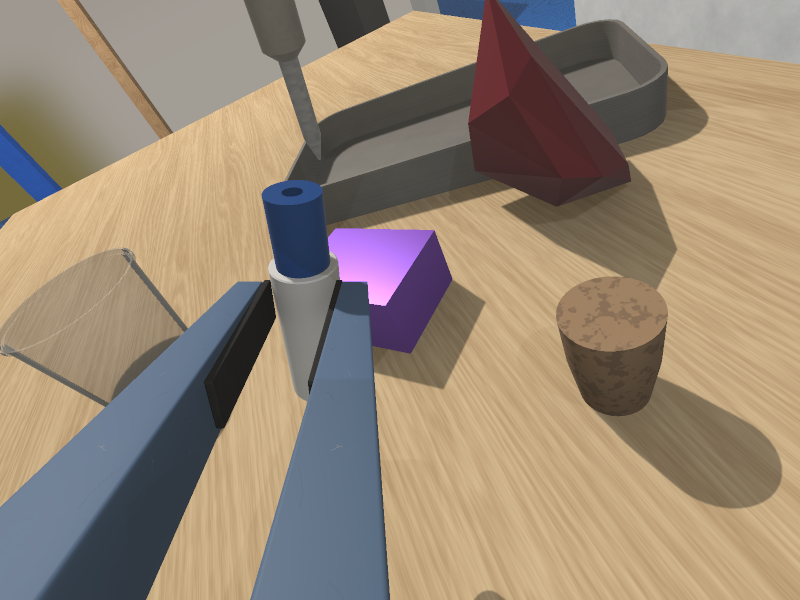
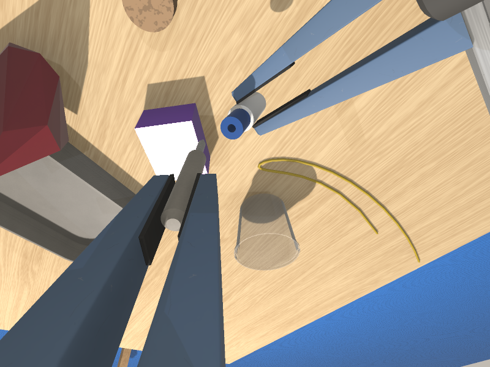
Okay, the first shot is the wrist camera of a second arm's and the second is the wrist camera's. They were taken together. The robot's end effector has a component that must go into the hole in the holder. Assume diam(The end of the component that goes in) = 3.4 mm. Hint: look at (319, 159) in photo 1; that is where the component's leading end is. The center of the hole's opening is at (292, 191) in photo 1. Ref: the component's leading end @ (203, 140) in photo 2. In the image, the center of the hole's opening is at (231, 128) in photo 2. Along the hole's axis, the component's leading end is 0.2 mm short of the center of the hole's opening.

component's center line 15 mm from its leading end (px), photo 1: (296, 85)
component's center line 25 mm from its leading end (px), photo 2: (195, 162)
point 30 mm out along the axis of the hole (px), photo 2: (207, 154)
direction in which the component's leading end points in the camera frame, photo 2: [-0.01, -0.48, 0.88]
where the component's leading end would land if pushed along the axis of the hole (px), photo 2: (203, 139)
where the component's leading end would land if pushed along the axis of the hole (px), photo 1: (319, 160)
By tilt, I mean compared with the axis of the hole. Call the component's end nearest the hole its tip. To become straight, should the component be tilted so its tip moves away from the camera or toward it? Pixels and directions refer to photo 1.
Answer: It should be tilted so its tip moves toward the camera.
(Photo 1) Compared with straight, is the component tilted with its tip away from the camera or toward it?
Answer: It's tilted with its tip away from the camera.
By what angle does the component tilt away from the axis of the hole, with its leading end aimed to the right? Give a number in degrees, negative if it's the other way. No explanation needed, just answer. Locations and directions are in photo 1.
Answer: 11
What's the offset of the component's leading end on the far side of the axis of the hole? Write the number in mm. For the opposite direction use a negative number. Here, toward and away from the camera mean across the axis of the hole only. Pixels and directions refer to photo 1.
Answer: 14
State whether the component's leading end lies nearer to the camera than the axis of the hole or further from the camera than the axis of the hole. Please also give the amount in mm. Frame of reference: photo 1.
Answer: 14 mm further
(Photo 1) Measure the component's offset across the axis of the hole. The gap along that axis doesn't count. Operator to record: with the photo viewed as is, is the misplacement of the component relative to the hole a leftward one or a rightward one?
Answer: Rightward
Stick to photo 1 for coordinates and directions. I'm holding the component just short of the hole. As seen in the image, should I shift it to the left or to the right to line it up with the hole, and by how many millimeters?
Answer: To the left, 6 mm
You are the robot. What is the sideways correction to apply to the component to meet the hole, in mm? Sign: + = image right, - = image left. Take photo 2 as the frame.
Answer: +14 mm
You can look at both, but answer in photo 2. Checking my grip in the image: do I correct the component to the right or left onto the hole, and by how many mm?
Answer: Right, 14 mm
